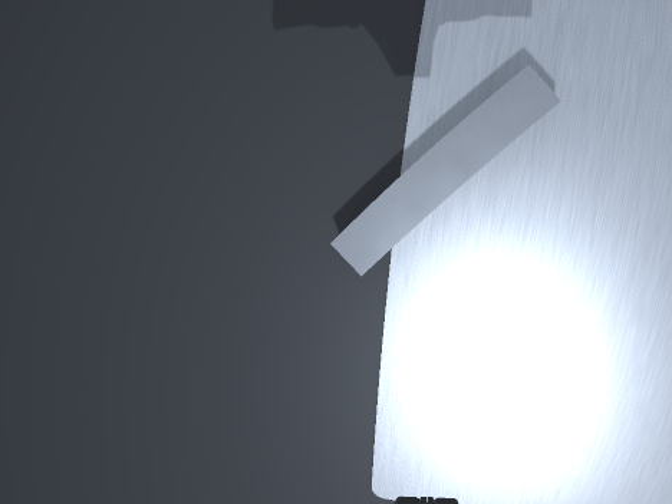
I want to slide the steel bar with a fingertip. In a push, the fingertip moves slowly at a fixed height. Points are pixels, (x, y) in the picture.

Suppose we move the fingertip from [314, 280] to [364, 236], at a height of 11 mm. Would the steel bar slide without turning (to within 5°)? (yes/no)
yes
